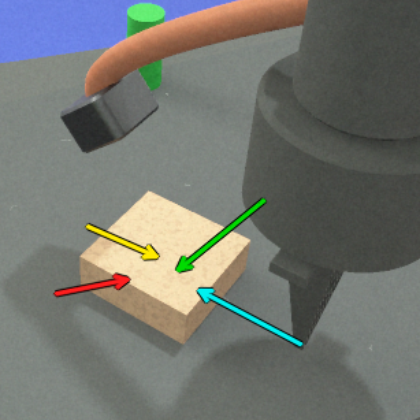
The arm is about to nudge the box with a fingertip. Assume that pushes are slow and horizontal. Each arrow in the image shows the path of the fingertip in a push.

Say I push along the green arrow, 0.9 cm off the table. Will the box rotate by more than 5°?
Yes.
